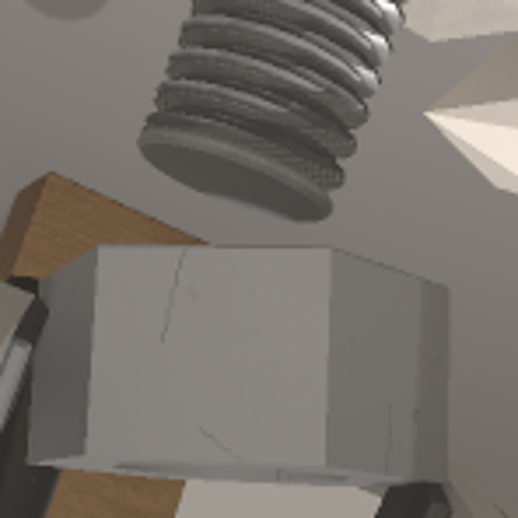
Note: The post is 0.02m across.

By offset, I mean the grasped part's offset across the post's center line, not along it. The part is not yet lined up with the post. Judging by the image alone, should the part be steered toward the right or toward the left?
Toward the left
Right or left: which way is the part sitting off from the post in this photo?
right
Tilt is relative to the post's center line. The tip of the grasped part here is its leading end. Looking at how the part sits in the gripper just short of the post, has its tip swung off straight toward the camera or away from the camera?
Its tip has swung 3° away from the camera.
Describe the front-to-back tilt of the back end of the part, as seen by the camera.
Leaning toward the camera
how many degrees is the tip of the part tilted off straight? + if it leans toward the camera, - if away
-3°
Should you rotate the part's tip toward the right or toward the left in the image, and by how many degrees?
Toward the right, 18°
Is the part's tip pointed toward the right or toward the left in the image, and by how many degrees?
Toward the left, 18°
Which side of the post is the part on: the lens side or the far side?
the lens side
